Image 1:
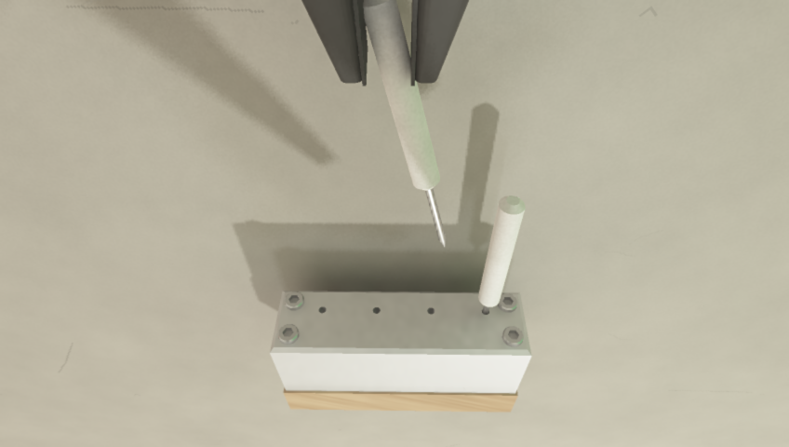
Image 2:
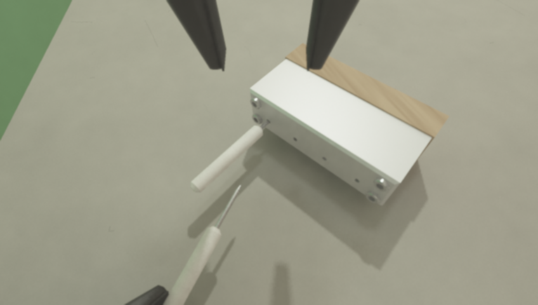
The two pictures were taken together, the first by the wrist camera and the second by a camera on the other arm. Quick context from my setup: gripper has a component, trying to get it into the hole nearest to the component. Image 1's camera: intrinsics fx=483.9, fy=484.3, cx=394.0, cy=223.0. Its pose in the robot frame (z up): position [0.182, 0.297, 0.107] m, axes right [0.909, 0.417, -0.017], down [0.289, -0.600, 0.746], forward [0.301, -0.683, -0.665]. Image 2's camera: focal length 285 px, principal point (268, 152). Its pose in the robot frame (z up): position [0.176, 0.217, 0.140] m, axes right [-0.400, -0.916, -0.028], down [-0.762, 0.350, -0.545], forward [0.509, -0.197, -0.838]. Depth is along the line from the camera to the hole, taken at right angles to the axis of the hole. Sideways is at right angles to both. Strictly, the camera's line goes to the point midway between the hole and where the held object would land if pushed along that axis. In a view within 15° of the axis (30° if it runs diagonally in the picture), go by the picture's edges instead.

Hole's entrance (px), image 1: (430, 310)
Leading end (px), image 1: (444, 246)
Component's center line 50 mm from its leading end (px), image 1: (399, 79)
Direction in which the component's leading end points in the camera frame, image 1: [0.25, 0.72, 0.64]
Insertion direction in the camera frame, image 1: [0.01, 0.67, 0.75]
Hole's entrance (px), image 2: (295, 139)
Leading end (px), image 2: (240, 185)
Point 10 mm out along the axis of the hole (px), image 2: (282, 151)
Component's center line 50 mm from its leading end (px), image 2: (178, 295)
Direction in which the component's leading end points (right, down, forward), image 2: [0.45, -0.81, 0.38]
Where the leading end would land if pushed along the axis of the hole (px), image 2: (292, 134)
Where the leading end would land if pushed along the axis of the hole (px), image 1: (436, 318)

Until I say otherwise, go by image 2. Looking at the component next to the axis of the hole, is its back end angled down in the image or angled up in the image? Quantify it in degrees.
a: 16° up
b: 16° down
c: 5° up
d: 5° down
b

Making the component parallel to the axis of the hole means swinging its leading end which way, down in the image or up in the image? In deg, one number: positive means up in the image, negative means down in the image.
-16

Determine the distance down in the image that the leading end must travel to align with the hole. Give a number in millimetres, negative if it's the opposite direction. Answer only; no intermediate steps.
3

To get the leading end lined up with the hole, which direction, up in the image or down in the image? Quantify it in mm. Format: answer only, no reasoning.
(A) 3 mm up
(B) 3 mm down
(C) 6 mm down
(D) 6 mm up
B
